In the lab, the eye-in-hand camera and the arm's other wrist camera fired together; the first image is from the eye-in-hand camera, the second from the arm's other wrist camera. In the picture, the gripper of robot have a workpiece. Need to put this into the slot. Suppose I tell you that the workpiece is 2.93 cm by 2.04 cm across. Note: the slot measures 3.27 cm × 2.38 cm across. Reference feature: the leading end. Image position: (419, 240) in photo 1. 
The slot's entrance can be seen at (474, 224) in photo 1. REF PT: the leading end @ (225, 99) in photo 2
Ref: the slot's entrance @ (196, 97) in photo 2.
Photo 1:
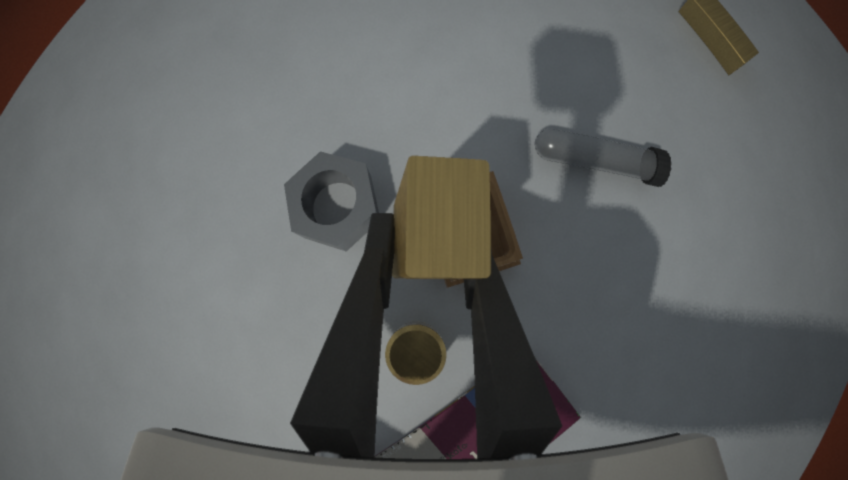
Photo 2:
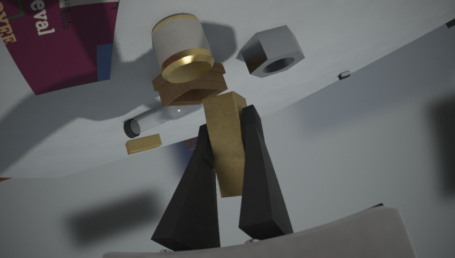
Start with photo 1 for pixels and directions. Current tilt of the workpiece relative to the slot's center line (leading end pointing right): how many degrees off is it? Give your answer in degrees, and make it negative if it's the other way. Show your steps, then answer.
Leading end at (419, 240)
50 mm back along its center line: (442, 221)
If it were straight, that would be at (417, 213)
The difference has a component of 24.7 px right
At about 3.84 px/mm, that's 24.7 / 3.84 = 6.4 mm
Its back end leans asin(6.4 / 50) = 7° that way, so its leading end points left
=> -7
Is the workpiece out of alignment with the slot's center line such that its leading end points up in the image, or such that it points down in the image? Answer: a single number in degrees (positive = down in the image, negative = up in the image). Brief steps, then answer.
Leading end at (419, 240)
50 mm back along its center line: (442, 221)
If it were straight, that would be at (417, 213)
The difference has a component of 7.5 px down in the image
At about 3.77 px/mm, that's 7.5 / 3.77 = 2.0 mm
Its back end leans asin(2.0 / 50) = 2° that way, so its leading end points up in the image
=> -2
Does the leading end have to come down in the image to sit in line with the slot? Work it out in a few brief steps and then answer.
Leading end at (419, 240), slot at (474, 224)
Gap along the axis ≈ 12.2 mm
Pushed straight in, it lands at (419, 245)
Its miss has a component of 21.0 px down in the image
Scale that way ≈ 2.36 px/mm
Offset = 21.0 / 2.36 = 8.9 mm
=> no
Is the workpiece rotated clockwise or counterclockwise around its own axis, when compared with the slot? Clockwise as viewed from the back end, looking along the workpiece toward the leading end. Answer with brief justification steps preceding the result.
Across its leading end, its midline runs from (418, 278) to (419, 203)
Matched to the slot, that would run from (430, 277) to (408, 204)
So it's rolled about 18° clockwise
=> clockwise
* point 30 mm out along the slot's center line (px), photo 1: (485, 208)
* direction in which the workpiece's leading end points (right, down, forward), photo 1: [-0.13, 0.10, 0.99]
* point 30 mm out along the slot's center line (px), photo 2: (208, 136)
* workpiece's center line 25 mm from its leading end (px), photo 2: (233, 137)
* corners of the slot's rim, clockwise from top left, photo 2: (169, 104), (191, 89), (221, 91), (200, 103)
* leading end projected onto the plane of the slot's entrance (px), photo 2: (219, 82)
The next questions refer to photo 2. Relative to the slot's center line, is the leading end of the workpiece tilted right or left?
right
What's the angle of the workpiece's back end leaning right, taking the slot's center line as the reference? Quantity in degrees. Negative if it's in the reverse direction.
-8
